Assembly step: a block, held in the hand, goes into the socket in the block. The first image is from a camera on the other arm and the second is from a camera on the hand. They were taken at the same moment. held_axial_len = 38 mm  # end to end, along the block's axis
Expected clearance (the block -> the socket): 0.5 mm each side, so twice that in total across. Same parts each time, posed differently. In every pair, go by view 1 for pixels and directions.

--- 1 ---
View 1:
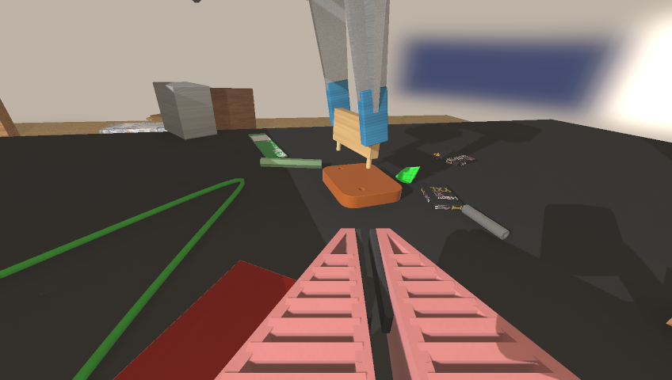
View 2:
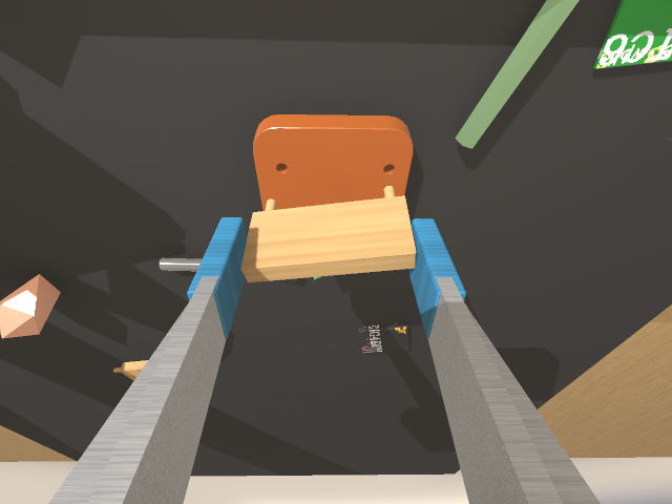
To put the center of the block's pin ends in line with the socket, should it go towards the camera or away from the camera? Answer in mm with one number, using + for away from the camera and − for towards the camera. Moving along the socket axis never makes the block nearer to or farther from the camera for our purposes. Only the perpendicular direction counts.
3.1
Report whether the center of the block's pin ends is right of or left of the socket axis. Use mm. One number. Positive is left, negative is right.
-0.1

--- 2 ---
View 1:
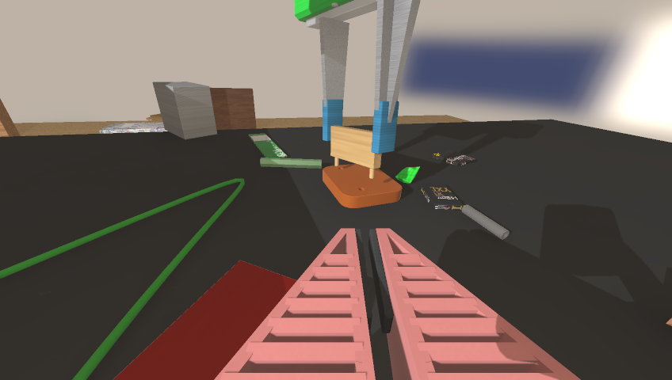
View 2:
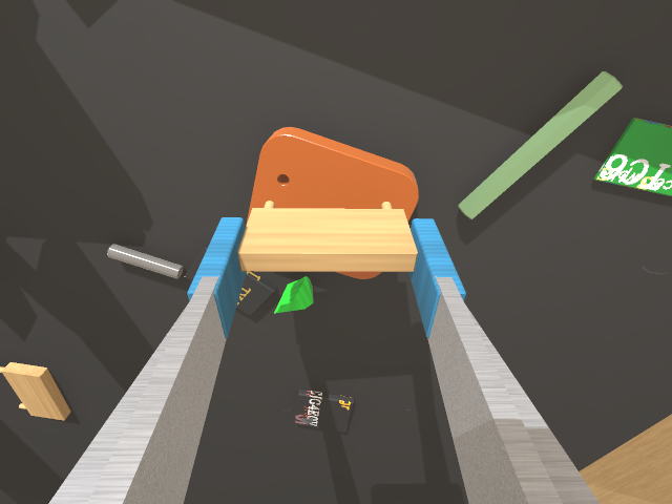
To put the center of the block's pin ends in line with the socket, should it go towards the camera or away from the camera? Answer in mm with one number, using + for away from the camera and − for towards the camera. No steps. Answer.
2.2
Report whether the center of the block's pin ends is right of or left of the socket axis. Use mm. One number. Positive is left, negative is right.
-1.8

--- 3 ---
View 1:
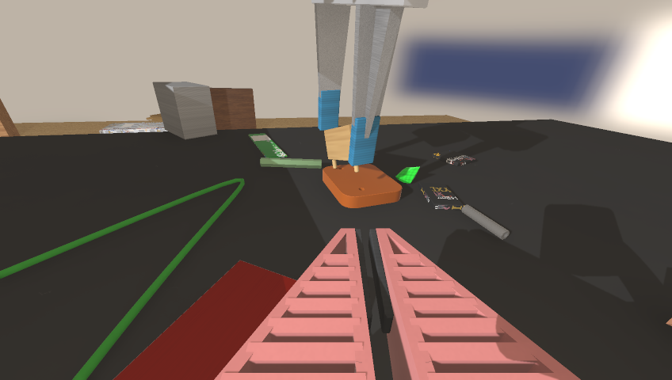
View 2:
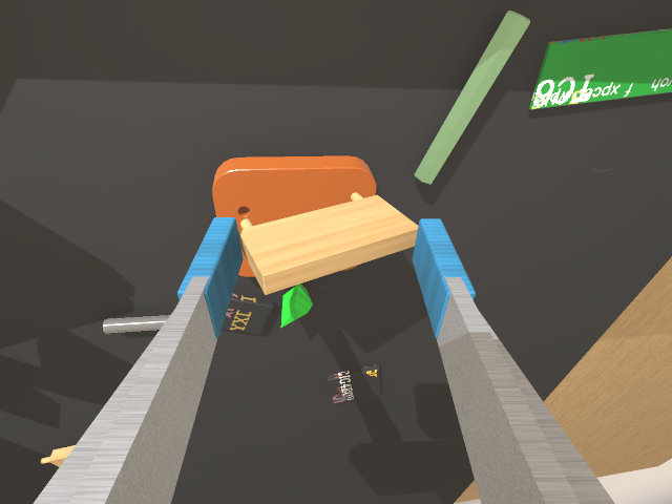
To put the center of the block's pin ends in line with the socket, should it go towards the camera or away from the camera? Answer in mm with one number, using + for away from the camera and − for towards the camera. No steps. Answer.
2.1
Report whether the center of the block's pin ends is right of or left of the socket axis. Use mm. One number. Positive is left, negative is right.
5.4

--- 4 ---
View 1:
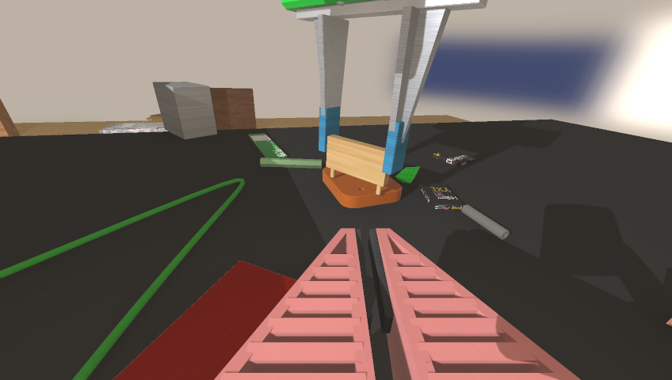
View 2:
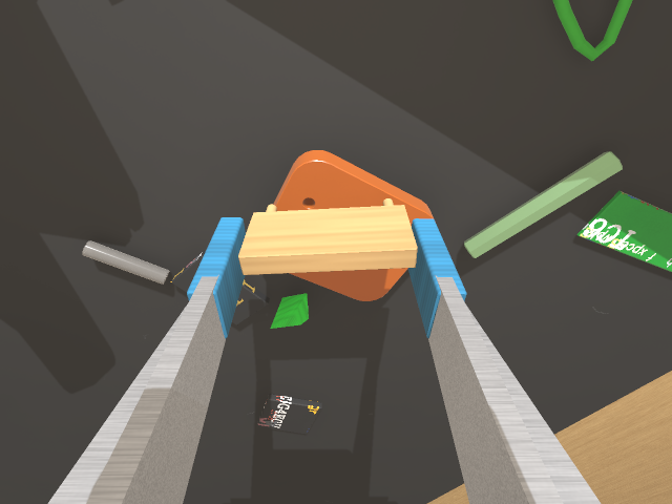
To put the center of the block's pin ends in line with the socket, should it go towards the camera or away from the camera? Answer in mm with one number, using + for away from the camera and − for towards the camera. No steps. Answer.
16.0
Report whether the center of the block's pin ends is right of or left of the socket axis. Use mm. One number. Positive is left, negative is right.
-3.9

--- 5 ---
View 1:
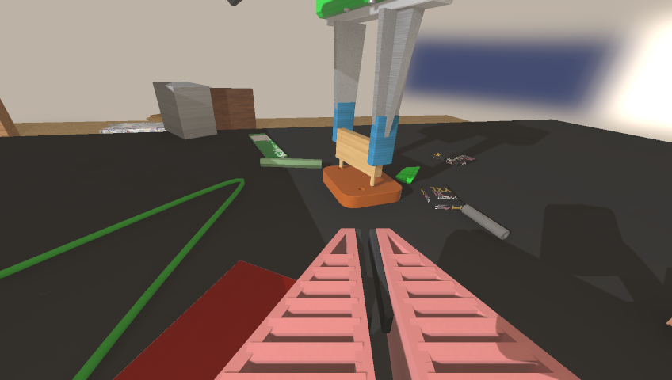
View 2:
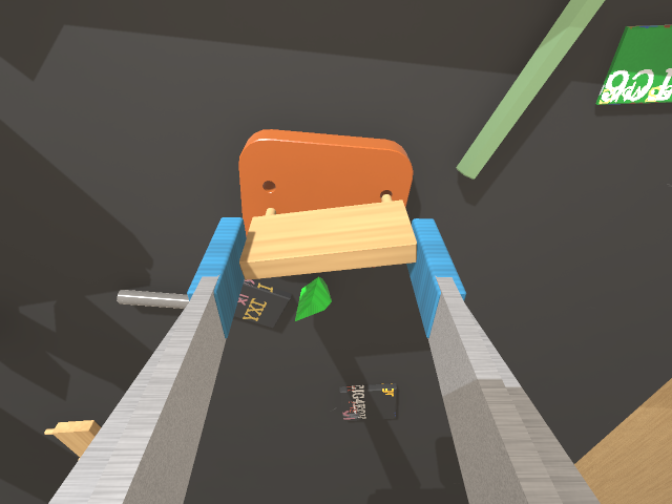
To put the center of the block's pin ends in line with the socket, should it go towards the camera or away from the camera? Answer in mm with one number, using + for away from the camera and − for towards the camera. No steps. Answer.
-2.7
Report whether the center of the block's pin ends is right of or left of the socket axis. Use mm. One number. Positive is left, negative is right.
-4.6

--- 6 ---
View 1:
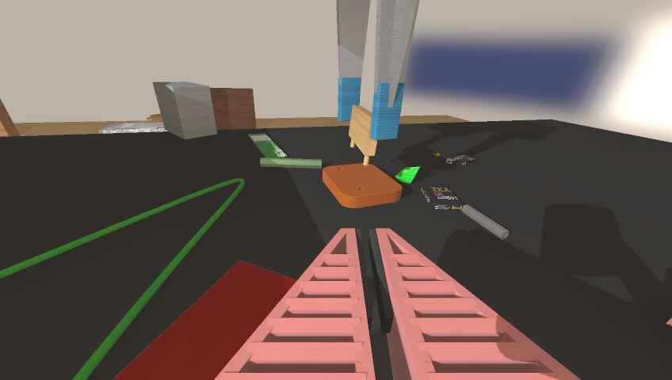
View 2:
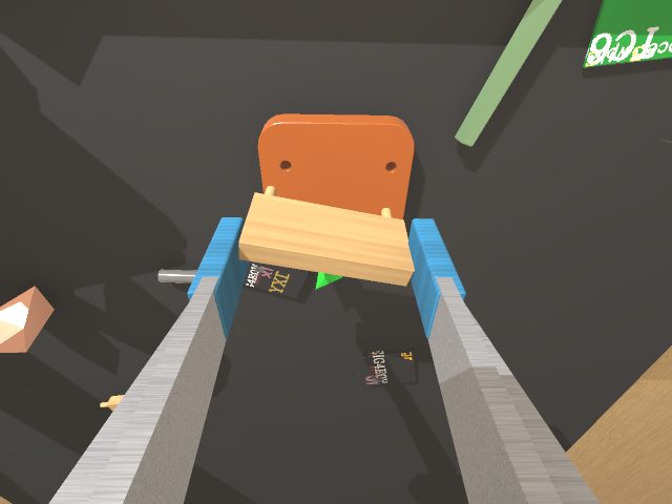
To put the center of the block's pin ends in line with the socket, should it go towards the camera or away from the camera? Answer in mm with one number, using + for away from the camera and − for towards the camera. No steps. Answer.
1.6
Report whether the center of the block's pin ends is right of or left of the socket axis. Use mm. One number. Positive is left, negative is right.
-5.2
